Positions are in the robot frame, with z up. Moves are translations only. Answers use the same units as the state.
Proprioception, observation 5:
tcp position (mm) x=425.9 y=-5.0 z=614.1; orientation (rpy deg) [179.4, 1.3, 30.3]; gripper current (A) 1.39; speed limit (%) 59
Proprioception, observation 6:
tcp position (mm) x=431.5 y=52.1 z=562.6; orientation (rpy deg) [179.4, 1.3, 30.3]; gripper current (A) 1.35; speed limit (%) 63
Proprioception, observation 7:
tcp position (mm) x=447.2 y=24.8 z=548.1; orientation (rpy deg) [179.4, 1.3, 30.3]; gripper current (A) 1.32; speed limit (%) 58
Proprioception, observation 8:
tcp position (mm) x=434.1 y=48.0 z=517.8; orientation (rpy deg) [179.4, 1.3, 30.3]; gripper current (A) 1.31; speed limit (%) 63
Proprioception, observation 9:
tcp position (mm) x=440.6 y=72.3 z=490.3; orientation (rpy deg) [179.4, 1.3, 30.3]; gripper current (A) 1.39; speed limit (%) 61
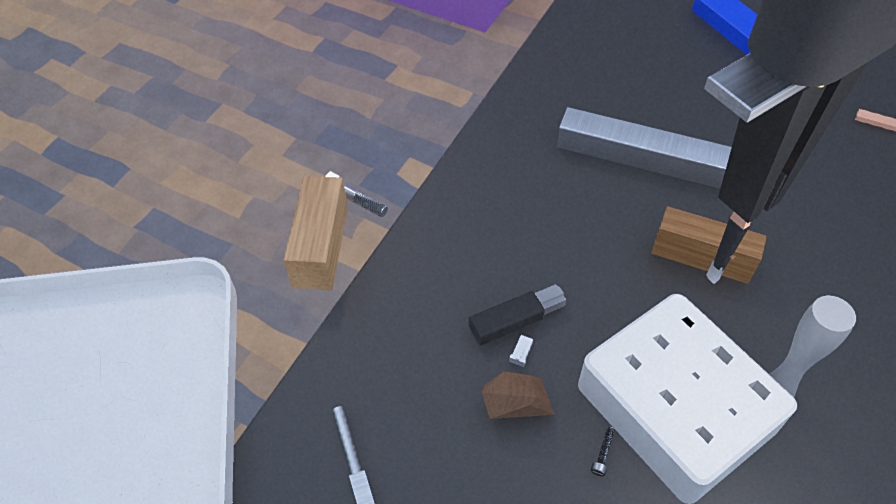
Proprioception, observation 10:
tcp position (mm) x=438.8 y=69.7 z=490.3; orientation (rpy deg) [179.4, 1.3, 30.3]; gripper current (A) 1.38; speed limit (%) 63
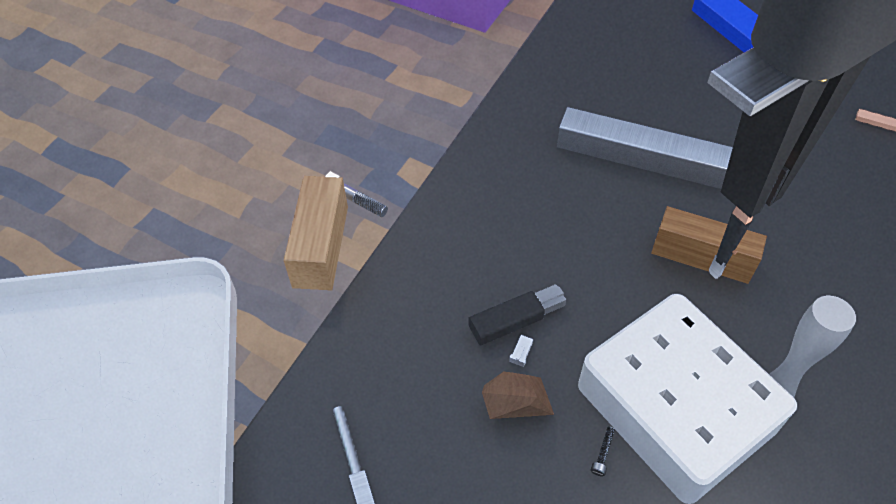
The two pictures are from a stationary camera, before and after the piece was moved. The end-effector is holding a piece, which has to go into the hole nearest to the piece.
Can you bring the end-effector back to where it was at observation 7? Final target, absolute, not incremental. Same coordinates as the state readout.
x=447.2 y=24.8 z=548.1

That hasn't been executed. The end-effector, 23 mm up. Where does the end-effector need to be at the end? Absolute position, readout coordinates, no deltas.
x=438.8 y=69.7 z=513.3
